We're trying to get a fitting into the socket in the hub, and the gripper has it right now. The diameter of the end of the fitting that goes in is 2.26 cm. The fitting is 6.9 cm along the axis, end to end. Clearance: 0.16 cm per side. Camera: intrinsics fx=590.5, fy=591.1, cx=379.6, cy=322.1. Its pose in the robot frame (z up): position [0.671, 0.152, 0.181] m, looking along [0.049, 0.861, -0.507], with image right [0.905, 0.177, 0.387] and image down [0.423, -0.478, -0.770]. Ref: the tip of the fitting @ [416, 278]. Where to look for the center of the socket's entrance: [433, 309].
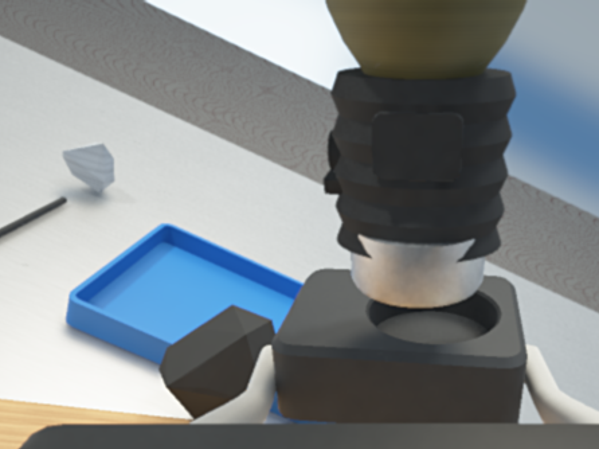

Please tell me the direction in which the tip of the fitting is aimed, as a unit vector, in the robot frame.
[0.40, 0.00, -0.92]
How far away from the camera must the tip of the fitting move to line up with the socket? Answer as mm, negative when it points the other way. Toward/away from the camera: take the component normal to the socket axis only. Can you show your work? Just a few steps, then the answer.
Tip at [416, 278], socket at [433, 309]
Gap along the axis ≈ 11.9 mm
Pushed straight in, it lands at [415, 338]
Its miss has a component of 29.3 px towards the camera
Scale that way ≈ 2.53 px/mm
Offset = 29.3 / 2.53 = 11.6 mm
Final answer: 11.6
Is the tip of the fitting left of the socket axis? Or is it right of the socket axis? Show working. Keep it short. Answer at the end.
Tip at [416, 278], socket at [433, 309]
Gap along the axis ≈ 11.9 mm
Pushed straight in, it lands at [415, 338]
Its miss has a component of 16.7 px left
Scale that way ≈ 5.24 px/mm
Offset = 16.7 / 5.24 = 3.2 mm
Final answer: left
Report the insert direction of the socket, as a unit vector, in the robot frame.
[0.40, 0.00, -0.92]
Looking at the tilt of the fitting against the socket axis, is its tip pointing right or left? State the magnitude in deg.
0 degrees
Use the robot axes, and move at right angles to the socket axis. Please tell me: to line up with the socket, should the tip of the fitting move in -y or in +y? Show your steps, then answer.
Move right ≈ 3.2 mm, along [0.91, 0.09, 0.40]
Move away from the camera ≈ 11.6 mm, along [-0.09, 1.00, -0.04]
y: 3.2 × 0.09 + 11.6 × 1.0 = 11.9 mm
Final answer: +y
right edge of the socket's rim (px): [498, 311]
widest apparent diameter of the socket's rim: 130 px
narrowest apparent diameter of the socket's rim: 60 px
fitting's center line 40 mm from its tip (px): [424, 18]
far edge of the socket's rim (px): [433, 281]
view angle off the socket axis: 62 degrees
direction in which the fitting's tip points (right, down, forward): [0.00, 0.87, 0.49]
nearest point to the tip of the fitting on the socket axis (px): [435, 253]
